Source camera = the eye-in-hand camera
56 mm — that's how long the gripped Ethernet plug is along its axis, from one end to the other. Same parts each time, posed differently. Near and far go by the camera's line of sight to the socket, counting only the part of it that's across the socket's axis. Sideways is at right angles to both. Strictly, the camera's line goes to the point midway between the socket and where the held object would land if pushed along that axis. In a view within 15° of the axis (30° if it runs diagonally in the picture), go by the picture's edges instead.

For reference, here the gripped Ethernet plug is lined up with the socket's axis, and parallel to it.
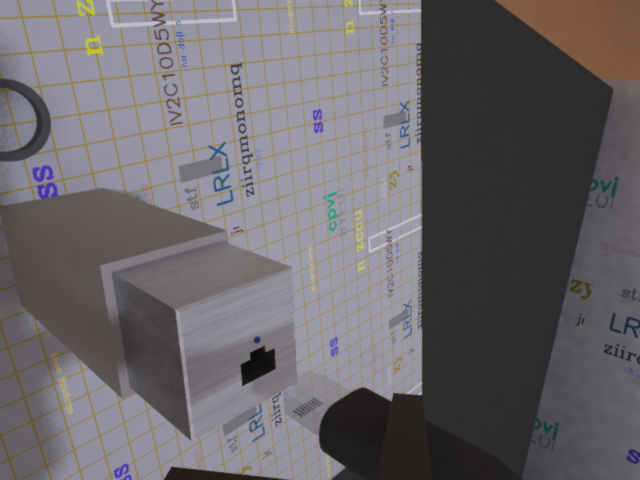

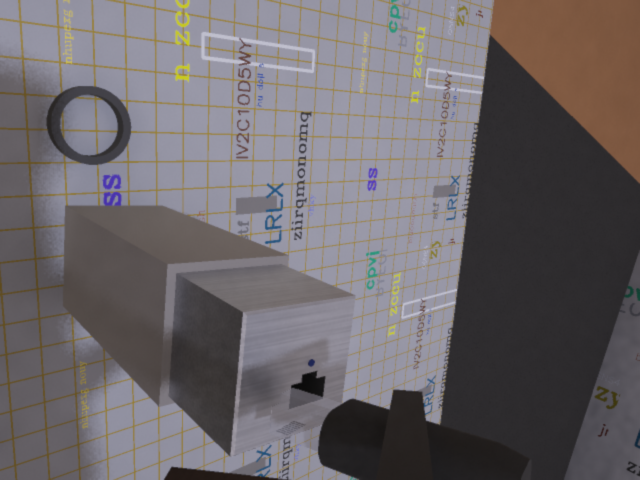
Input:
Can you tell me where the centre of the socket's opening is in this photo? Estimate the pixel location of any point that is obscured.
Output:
(307, 392)
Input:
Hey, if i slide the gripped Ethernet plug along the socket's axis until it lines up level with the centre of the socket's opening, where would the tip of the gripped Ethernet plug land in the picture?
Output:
(270, 401)

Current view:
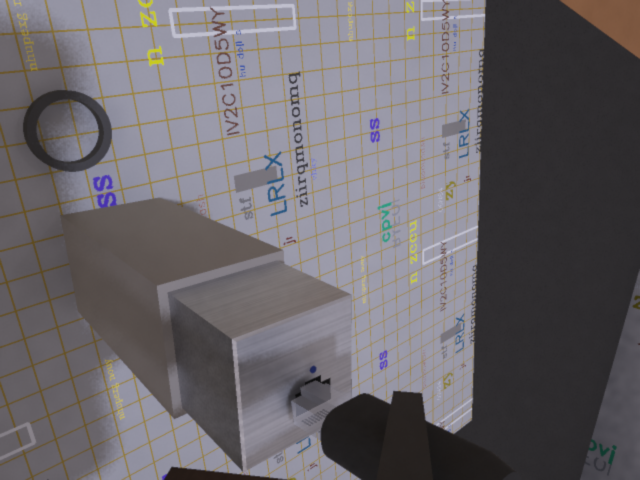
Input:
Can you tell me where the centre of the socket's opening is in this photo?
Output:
(313, 396)
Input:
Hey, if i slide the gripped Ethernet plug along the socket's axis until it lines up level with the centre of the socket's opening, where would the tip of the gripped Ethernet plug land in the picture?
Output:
(305, 399)

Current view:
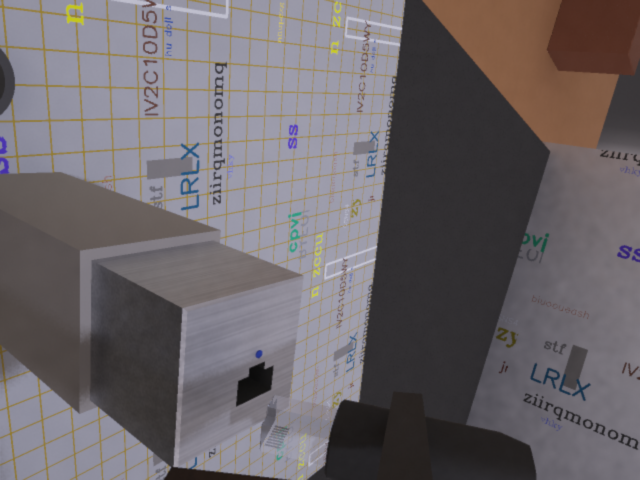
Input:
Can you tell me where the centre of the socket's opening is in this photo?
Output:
(255, 385)
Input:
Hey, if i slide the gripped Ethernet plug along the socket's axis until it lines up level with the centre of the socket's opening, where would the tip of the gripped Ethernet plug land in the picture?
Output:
(239, 403)

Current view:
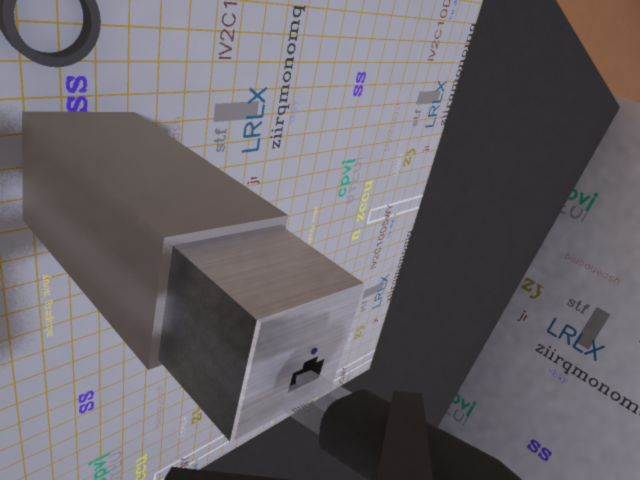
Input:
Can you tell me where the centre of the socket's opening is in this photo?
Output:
(306, 375)
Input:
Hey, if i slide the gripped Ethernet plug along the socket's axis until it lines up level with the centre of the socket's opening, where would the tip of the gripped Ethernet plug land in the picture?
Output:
(290, 382)

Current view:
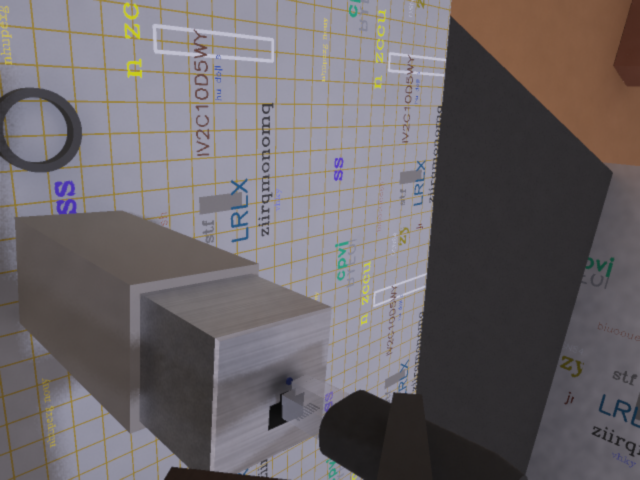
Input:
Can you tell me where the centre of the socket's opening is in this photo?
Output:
(286, 410)
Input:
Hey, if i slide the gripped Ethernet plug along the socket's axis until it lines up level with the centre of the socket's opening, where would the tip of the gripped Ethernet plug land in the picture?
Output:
(291, 392)
